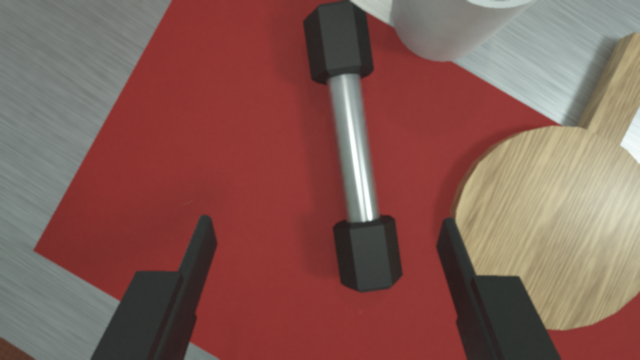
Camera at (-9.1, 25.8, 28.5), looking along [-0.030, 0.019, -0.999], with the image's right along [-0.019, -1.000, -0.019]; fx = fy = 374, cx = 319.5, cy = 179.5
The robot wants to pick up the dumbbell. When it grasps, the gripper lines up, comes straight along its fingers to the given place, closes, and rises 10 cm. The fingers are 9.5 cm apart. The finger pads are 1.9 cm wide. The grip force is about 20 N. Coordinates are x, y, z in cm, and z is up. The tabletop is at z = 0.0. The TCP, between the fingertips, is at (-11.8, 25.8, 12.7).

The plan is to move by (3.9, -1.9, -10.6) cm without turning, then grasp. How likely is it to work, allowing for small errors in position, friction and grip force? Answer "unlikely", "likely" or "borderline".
borderline
